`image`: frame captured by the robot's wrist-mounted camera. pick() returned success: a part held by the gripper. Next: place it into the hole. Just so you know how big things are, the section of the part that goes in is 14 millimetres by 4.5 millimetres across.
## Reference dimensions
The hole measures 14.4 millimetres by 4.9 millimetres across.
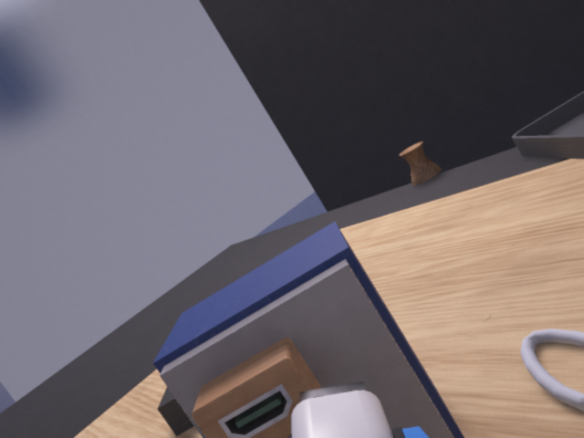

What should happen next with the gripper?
Twist the part 22° anticlockwise, as seen from its back end. Shift the part 17 mm to the left and 4 mm further from the camera. Then slide it straight in.
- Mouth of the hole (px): (257,415)
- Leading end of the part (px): (332,395)
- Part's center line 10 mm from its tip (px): (337,419)
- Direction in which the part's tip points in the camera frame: [-0.02, -0.16, 0.99]
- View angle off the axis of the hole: 29°

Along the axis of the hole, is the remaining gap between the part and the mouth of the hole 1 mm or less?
Yes
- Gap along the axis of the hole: 0 mm
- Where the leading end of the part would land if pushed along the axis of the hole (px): (332,395)
